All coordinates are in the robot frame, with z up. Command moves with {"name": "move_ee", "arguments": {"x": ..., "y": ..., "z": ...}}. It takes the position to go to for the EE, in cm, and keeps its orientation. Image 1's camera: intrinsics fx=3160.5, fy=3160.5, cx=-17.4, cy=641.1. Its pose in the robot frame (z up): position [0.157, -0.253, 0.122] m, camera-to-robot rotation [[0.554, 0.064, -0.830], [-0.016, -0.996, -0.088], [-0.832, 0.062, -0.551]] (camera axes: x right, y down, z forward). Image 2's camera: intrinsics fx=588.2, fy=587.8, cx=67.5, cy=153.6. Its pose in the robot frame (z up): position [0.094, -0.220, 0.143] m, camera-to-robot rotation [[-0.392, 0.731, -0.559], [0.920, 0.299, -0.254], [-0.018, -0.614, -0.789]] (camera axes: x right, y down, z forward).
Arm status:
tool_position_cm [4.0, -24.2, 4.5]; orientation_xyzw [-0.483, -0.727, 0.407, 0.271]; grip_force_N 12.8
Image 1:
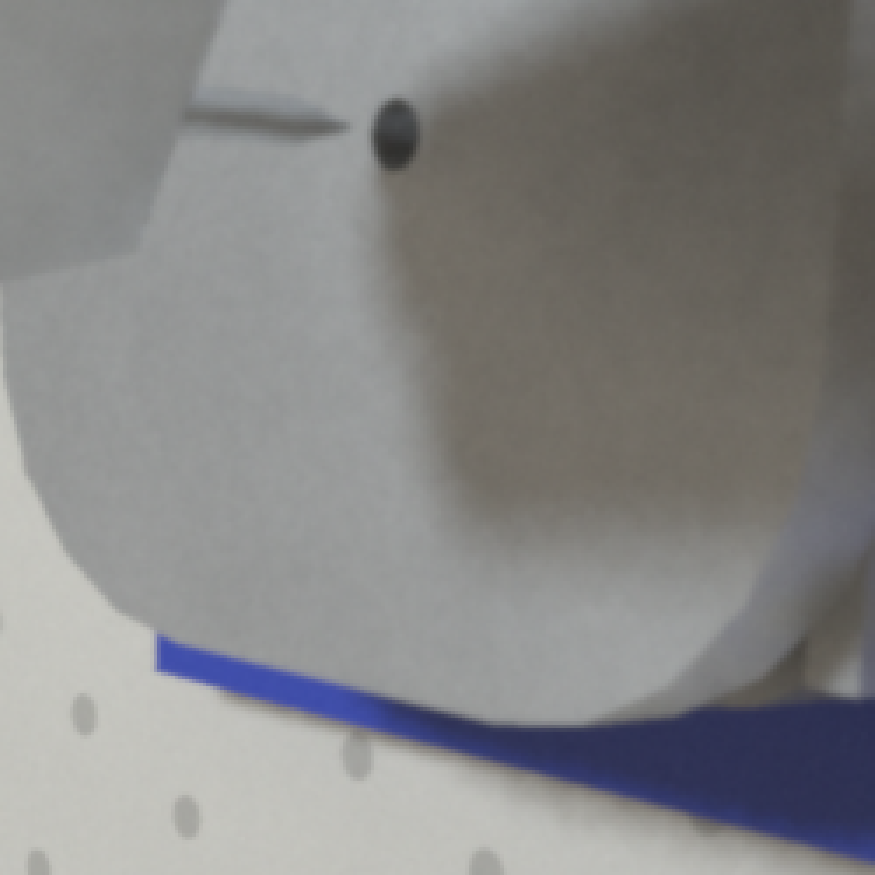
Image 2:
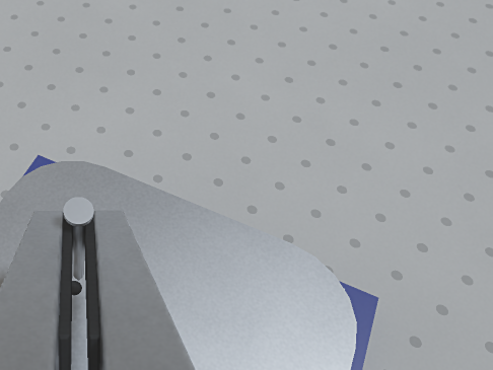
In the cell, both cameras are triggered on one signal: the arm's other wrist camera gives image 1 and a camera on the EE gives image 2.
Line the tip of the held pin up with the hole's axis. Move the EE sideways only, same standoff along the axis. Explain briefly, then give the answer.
Now at [4.0, -24.2, 4.5]
Move by [0.1, 0.0, 0.0]
x: 4.0 + 0.1 = 4.1
y: -24.2 + 0.0 = -24.2
z: 4.5 + 0.0 = 4.5
Final answer: {"name": "move_ee", "arguments": {"x": 4.1, "y": -24.2, "z": 4.5}}
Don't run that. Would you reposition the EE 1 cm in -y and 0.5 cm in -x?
{"name": "move_ee", "arguments": {"x": 3.5, "y": -25.2, "z": 4.5}}
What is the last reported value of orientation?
[-0.483, -0.727, 0.407, 0.271]
